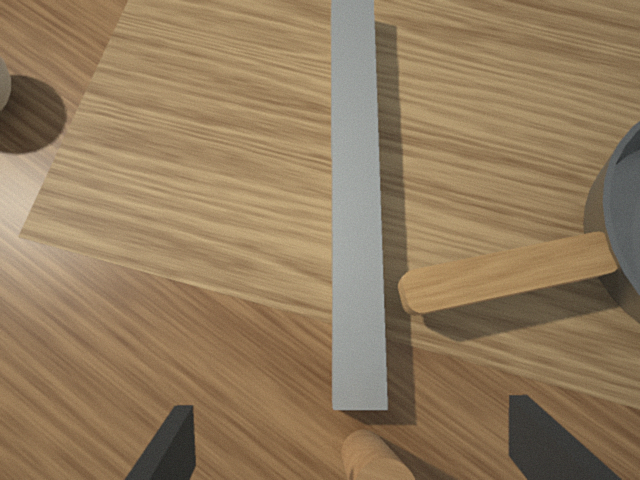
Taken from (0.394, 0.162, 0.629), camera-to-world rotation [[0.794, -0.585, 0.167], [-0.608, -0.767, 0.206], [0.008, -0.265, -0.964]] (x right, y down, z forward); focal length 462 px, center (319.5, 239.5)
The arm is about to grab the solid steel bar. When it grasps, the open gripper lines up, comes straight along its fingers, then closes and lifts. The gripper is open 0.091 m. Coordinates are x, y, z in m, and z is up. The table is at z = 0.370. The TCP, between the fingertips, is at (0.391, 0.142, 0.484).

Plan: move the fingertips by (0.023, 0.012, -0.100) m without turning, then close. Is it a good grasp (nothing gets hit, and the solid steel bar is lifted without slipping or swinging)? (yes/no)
no

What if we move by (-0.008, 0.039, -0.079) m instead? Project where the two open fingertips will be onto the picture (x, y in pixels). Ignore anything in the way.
(177, 350) and (371, 344)

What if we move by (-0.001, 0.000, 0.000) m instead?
(193, 435) and (505, 425)

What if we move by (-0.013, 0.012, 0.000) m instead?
(135, 429) and (447, 419)

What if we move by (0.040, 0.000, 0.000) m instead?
(304, 348) and (600, 340)

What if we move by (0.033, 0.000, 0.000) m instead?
(288, 361) and (586, 352)

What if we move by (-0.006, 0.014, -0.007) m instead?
(159, 403) and (452, 394)

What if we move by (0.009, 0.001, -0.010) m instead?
(225, 408) and (511, 400)

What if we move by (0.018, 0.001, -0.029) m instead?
(257, 386) and (509, 379)
